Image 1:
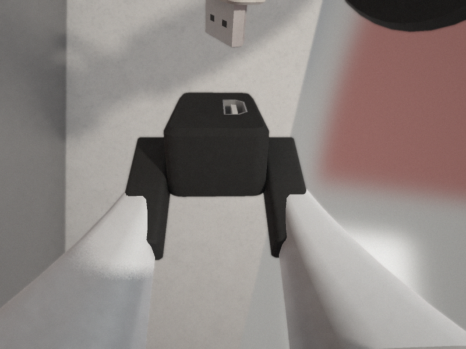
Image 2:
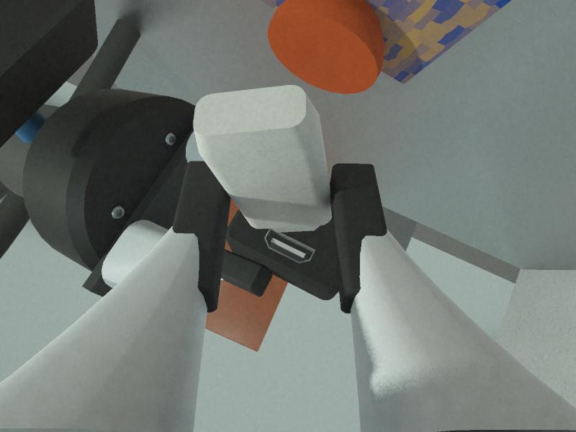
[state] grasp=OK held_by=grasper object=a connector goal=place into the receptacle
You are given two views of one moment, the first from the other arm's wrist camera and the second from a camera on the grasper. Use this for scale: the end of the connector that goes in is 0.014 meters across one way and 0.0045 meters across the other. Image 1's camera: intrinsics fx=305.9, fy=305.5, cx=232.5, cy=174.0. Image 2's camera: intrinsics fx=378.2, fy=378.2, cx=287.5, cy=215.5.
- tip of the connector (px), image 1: [225, 39]
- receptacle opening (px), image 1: [234, 106]
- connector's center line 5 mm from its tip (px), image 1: [226, 16]
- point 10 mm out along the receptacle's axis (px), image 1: [235, 67]
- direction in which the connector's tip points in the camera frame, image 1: [-0.07, 0.79, 0.60]
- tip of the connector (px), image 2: [295, 223]
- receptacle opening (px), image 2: [288, 247]
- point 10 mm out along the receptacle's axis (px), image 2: [288, 237]
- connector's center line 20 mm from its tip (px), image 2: [281, 190]
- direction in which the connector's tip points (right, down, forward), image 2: [0.17, 0.38, 0.91]
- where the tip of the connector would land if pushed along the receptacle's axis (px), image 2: [293, 241]
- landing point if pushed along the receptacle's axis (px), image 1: [225, 105]
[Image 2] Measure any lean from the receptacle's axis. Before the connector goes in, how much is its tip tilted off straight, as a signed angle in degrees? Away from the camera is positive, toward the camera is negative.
-2°
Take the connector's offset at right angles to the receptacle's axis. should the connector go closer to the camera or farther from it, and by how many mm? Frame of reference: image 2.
closer to the camera, 2 mm
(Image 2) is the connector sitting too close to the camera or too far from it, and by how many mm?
too far from the camera, 2 mm
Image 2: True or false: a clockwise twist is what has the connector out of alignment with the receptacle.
False
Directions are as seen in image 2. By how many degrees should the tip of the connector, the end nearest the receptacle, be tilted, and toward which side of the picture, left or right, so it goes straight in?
11° to the left
